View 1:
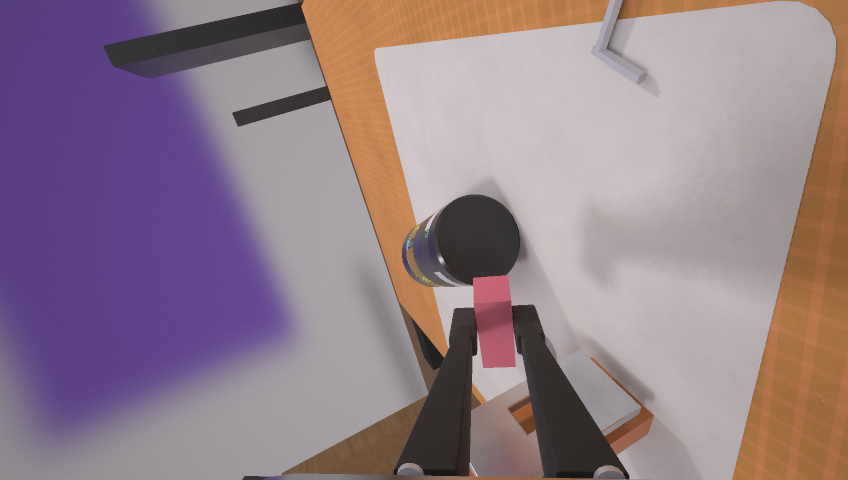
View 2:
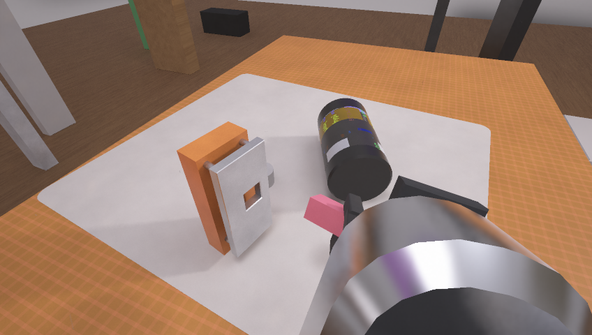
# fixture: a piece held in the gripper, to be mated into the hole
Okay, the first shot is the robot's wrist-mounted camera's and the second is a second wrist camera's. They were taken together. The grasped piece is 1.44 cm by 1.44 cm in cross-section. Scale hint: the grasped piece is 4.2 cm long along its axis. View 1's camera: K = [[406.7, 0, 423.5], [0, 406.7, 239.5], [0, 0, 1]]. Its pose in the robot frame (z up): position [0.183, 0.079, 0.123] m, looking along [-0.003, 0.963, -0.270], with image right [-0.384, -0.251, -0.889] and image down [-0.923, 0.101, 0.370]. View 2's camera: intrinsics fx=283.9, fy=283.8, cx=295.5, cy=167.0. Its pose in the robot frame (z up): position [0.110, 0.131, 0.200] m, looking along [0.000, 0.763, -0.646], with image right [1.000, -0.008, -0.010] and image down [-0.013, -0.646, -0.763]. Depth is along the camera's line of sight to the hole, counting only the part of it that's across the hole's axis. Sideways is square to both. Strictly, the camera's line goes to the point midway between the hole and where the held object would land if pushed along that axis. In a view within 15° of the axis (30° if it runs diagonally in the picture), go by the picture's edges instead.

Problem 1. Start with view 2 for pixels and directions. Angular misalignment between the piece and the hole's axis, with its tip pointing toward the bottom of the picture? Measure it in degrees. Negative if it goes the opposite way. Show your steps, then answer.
Tip at (312, 205)
20 mm back along its center line: (339, 219)
If it were straight, that would be at (339, 219)
The difference has a component of 0.5 px toward the top of the picture
At about 1.63 px/mm, that's 0.5 / 1.63 = 0.3 mm
Its tail end leans asin(0.3 / 20) = 1° that way, so its tip points toward the bottom of the picture
So: +1
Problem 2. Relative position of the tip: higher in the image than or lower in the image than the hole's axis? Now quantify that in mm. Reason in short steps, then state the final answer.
Tip at (312, 205), hole at (253, 196)
Gap along the axis ≈ 44.6 mm
Pushed straight in, it lands at (261, 178)
Its miss has a component of 19.8 px toward the top of the picture
Scale that way ≈ 1.39 px/mm
Offset = 19.8 / 1.39 = 14.2 mm
So: 14.2 mm higher
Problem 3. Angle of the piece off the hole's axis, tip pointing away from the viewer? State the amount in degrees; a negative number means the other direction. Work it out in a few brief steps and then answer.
If it were straight, the piece would be seen about 69° from end-on
It's seen about 68° from end-on
Its tail end leans 69 - 68 = 1° toward the viewer, so its tip points away from the viewer
So: +1
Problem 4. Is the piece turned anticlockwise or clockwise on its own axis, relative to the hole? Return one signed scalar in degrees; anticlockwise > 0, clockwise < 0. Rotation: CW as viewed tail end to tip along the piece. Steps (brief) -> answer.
Across its tip, its midline runs from (309, 215) to (315, 195)
Matched to the hole, that would run from (312, 212) to (312, 197)
So it's rolled about 31° clockwise
So: -31
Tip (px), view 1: (498, 354)
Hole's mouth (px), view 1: (530, 412)
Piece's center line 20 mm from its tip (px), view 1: (495, 325)
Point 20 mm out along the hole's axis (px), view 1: (530, 390)
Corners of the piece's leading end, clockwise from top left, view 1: (482, 342), (512, 340), (515, 366), (483, 368)
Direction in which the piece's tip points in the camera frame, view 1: [0.17, 0.78, 0.59]
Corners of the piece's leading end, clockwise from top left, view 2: (310, 197), (320, 193), (314, 213), (303, 217)
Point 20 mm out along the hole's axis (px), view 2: (274, 208)
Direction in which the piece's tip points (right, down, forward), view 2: [-0.80, -0.36, 0.48]
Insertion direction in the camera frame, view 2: [-0.80, -0.38, 0.46]
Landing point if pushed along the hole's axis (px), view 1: (502, 407)
